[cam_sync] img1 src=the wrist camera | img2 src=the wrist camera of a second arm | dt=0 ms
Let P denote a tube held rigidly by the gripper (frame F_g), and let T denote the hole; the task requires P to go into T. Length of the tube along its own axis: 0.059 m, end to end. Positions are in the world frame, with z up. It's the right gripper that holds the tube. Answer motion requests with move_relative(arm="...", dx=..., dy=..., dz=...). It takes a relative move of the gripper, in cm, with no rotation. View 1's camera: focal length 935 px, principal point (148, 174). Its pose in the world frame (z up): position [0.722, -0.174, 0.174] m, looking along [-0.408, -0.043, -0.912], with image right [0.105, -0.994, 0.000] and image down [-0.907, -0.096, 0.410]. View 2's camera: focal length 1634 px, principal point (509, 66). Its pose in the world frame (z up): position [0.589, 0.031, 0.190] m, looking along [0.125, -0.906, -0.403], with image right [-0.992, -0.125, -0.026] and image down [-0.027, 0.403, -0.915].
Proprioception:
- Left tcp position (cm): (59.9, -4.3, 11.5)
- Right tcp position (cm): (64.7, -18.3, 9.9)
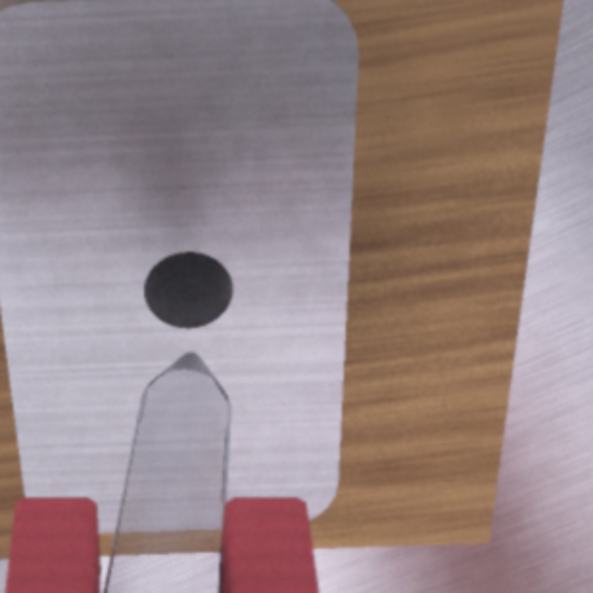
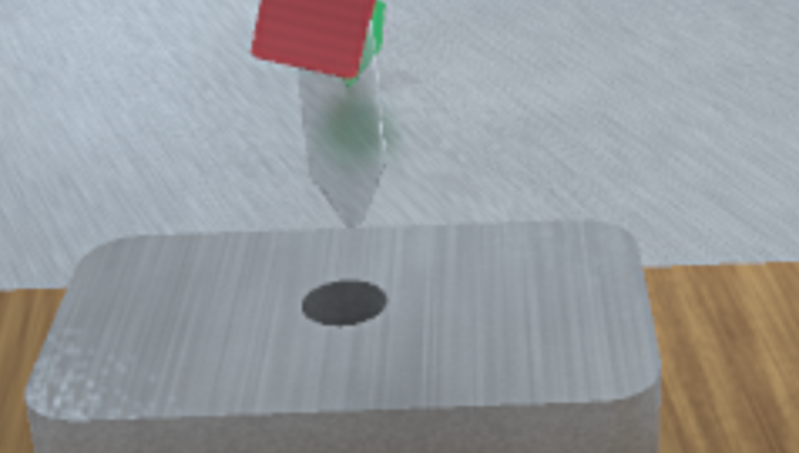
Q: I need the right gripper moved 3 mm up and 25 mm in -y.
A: move_relative(arm="right", dx=0.0, dy=-2.5, dz=0.3)

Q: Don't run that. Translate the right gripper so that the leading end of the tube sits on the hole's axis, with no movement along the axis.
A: move_relative(arm="right", dx=0.2, dy=0.0, dz=0.0)
